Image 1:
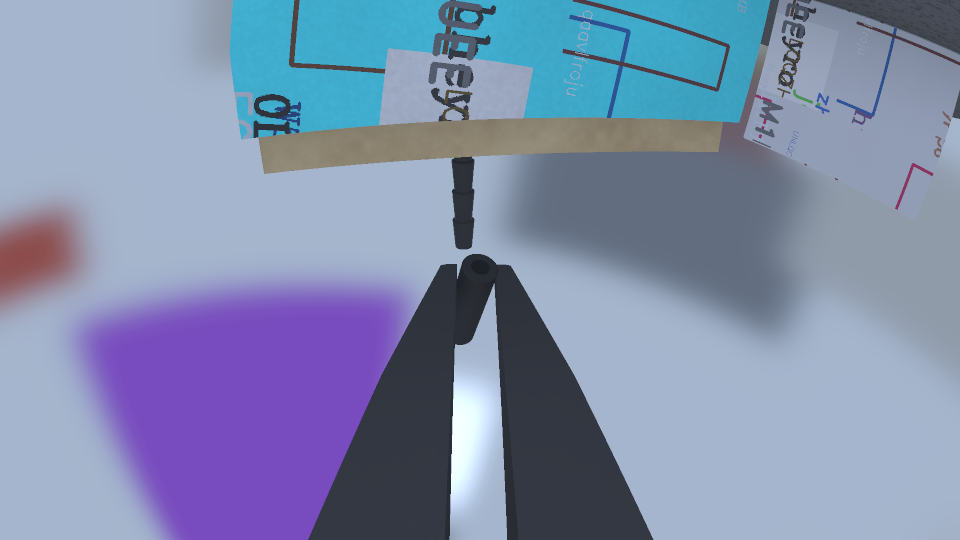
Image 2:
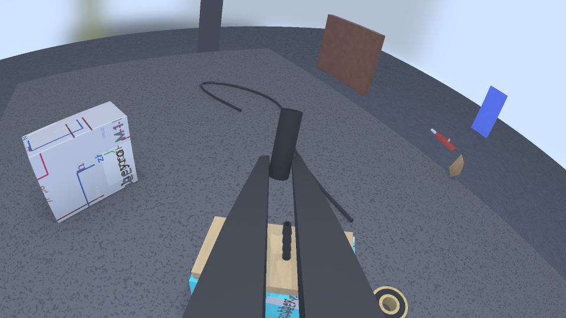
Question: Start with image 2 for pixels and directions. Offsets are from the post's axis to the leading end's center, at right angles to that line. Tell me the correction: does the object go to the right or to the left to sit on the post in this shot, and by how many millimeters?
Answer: To the right, 3.9 millimeters

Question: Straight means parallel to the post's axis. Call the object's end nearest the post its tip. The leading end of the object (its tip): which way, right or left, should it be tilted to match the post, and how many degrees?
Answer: Right, 11.3°

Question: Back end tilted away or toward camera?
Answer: away

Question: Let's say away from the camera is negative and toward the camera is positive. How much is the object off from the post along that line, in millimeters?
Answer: -14.5 mm
